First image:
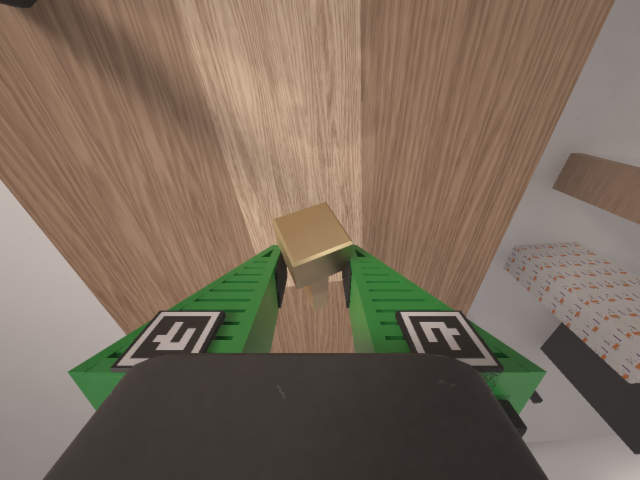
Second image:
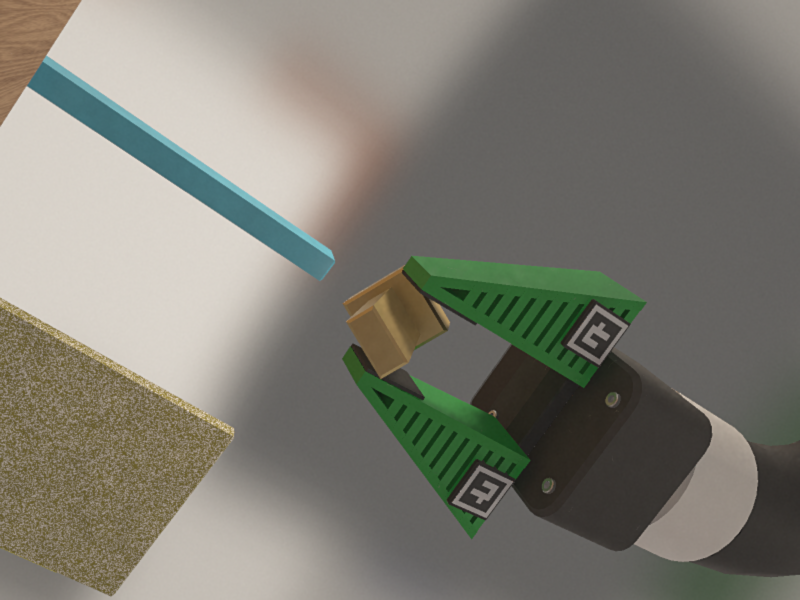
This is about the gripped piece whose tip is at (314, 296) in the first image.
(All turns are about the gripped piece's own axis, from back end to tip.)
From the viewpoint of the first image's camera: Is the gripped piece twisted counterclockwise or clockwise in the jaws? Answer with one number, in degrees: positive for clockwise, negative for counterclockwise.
-25
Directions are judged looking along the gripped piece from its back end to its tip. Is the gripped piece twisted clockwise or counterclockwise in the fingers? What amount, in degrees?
Counterclockwise, 25°
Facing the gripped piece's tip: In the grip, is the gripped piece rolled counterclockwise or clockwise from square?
Clockwise
